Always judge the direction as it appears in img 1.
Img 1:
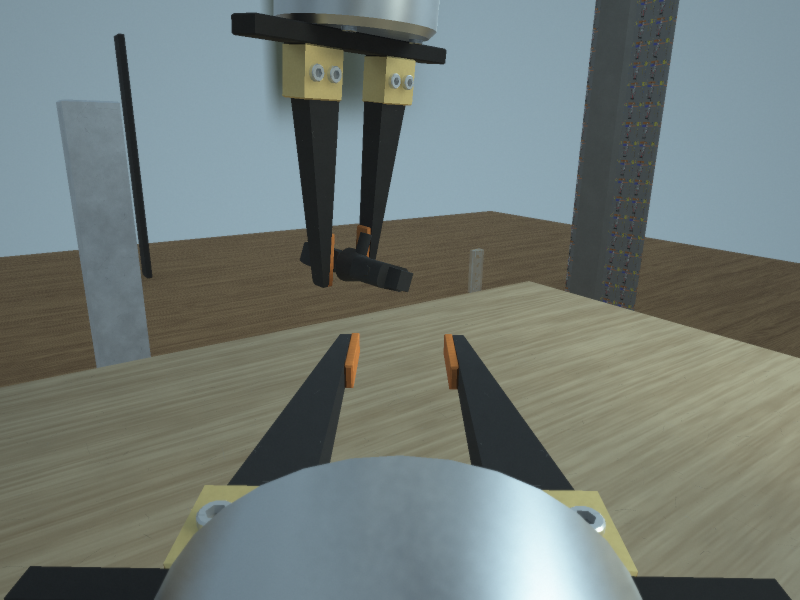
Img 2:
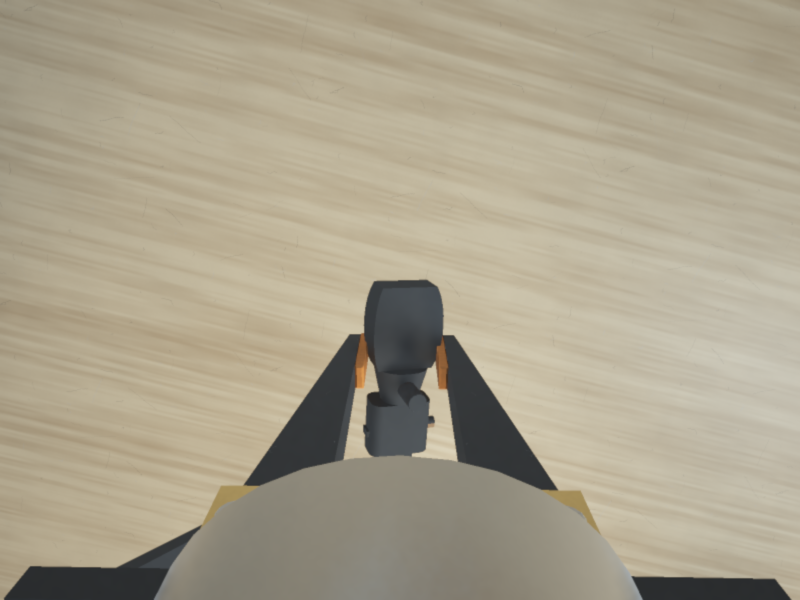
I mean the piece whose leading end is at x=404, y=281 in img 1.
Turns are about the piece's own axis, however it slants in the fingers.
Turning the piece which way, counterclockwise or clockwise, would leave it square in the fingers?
counterclockwise
